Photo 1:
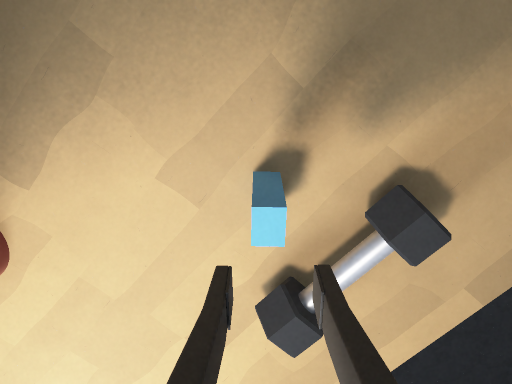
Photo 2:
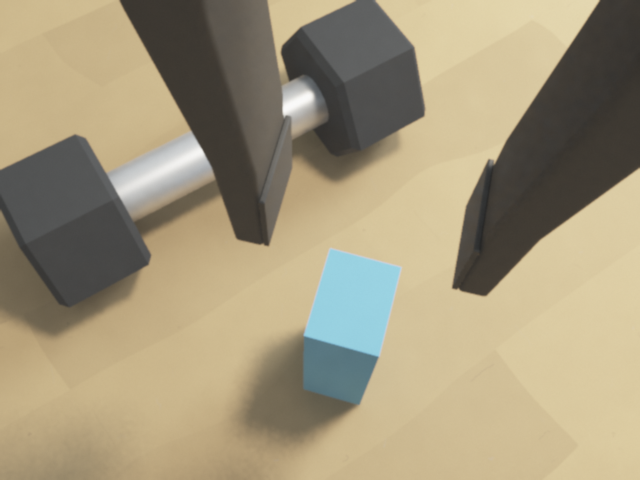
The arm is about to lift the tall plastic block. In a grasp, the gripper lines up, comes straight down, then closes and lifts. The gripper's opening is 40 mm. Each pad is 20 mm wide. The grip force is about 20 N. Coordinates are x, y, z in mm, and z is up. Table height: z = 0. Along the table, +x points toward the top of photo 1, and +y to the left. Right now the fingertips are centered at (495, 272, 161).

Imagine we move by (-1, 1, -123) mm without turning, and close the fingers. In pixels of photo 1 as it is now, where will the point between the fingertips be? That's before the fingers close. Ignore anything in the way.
(265, 192)

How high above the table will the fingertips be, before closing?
39 mm

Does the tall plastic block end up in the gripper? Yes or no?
Yes

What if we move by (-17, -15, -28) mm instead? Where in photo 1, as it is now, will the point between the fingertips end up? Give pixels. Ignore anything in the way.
(294, 278)

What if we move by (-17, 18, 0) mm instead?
(237, 309)

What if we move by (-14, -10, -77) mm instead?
(281, 232)

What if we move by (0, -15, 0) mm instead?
(303, 282)

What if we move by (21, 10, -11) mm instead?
(253, 234)

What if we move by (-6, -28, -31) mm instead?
(318, 259)

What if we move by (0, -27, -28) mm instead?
(318, 253)

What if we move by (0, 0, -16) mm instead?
(271, 263)
